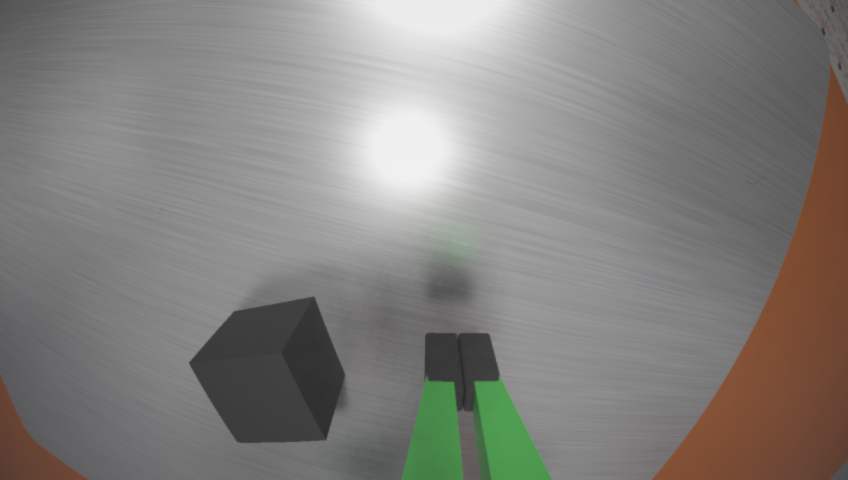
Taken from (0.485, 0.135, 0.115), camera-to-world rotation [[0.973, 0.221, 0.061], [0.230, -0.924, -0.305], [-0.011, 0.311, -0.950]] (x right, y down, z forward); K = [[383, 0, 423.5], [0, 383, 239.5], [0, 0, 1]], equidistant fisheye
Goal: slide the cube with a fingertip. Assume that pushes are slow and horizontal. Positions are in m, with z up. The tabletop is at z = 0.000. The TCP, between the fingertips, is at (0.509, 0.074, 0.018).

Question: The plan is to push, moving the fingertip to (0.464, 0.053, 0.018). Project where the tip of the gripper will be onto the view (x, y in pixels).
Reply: (306, 366)

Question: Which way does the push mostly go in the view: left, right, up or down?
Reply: left

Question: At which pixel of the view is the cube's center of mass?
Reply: (273, 371)

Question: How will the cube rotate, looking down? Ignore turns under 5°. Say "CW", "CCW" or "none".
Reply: none

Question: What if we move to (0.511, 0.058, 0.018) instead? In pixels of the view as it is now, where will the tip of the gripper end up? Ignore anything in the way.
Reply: (448, 383)

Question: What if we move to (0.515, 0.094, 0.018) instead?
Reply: (497, 291)
